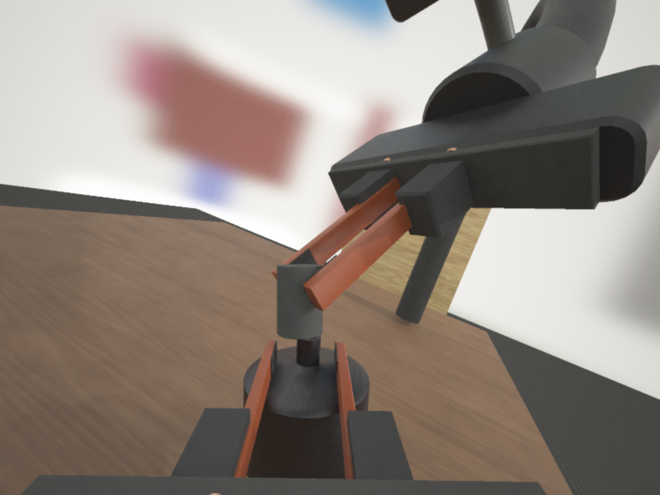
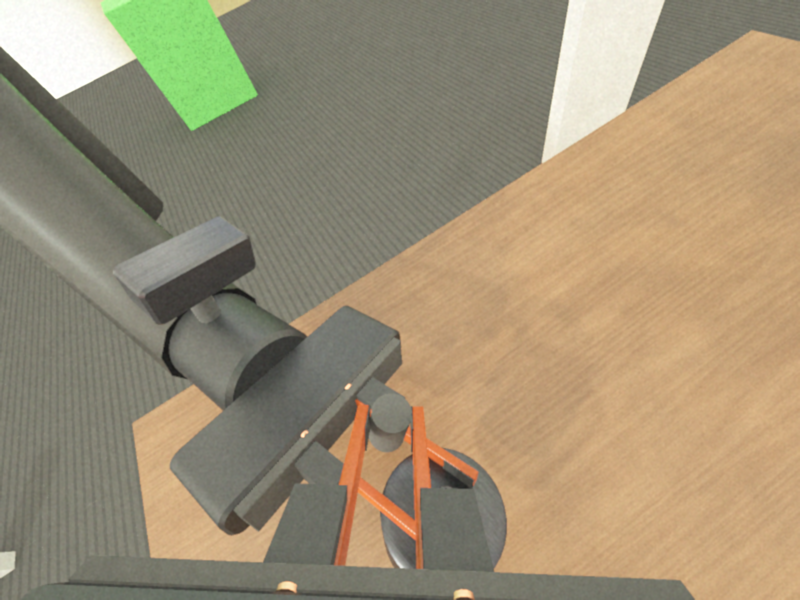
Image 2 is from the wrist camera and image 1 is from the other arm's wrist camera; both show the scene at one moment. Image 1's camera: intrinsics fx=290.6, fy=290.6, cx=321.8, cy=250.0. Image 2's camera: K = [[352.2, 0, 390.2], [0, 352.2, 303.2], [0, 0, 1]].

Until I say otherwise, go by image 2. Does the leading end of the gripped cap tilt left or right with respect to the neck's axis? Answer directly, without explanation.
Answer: left

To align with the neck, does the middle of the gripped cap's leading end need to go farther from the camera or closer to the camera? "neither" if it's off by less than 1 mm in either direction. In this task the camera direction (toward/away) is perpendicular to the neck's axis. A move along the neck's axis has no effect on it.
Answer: closer

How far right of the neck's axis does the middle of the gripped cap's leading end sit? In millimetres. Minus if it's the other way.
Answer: -30

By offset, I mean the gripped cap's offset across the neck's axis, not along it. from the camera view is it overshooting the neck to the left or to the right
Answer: to the left

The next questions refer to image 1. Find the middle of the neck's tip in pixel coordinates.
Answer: (309, 334)

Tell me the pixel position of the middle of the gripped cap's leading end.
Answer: (299, 332)

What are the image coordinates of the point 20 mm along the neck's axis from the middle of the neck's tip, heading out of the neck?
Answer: (310, 294)

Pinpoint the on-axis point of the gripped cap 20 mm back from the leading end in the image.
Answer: (300, 276)

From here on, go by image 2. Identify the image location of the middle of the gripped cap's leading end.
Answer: (386, 433)

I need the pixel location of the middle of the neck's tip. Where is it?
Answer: (447, 499)

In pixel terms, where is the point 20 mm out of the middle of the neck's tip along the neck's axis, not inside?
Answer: (452, 486)

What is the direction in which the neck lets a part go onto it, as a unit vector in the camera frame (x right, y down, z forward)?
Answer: [0.02, 0.67, 0.74]

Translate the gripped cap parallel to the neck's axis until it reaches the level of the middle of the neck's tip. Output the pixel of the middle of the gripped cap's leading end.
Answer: (387, 447)

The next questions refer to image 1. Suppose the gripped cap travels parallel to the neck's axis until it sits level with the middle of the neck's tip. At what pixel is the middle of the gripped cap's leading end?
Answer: (298, 374)

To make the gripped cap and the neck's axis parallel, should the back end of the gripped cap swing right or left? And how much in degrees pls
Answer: right, 2°

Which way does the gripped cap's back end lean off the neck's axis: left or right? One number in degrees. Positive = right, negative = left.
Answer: -2
